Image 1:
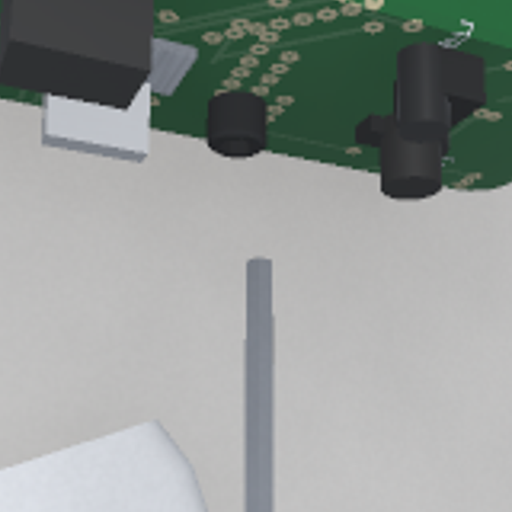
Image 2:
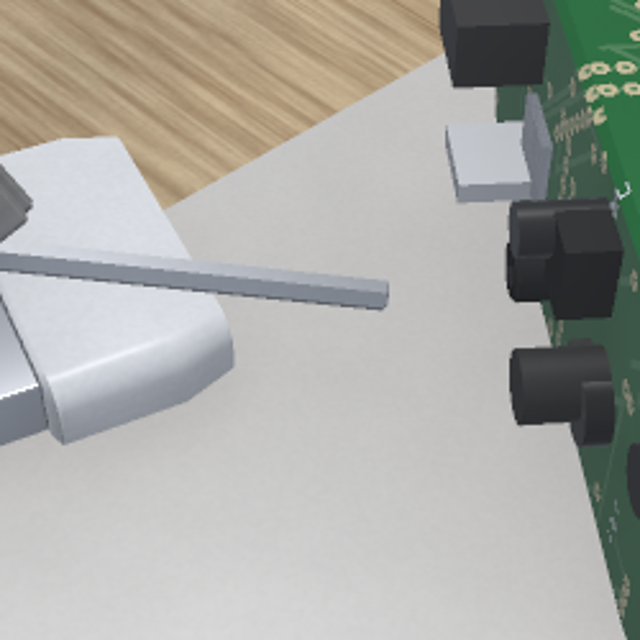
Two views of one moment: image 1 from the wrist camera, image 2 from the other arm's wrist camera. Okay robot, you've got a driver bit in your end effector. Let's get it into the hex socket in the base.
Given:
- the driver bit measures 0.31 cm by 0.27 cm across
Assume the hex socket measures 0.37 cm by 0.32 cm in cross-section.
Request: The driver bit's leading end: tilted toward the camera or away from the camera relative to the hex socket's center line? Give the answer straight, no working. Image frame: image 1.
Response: Away
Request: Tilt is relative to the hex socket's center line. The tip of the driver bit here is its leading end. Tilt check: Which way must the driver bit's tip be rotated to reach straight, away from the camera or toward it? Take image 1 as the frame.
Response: The tip must be rotated 10° toward the camera.
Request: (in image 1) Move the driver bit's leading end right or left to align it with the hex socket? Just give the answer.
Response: Left
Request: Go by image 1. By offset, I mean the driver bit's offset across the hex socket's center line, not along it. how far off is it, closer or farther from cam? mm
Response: farther, 1 mm
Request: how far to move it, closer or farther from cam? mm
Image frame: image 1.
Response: closer, 1 mm
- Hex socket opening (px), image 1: [236, 146]
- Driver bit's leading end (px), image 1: [259, 263]
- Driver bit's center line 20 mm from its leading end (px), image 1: [259, 450]
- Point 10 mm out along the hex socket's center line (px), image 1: [235, 237]
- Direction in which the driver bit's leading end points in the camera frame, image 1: [-0.01, -0.92, 0.38]
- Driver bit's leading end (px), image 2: [386, 296]
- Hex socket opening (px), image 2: [510, 270]
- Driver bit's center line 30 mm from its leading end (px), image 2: [68, 262]
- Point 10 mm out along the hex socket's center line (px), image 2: [408, 276]
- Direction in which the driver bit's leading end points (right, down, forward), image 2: [0.98, 0.10, 0.15]
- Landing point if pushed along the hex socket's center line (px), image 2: [514, 289]
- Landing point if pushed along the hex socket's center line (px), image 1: [260, 151]
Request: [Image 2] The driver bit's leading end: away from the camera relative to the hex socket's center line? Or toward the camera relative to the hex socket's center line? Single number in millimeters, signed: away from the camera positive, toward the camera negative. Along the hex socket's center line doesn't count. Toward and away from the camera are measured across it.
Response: -2
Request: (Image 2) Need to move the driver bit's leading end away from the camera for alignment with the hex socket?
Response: Yes
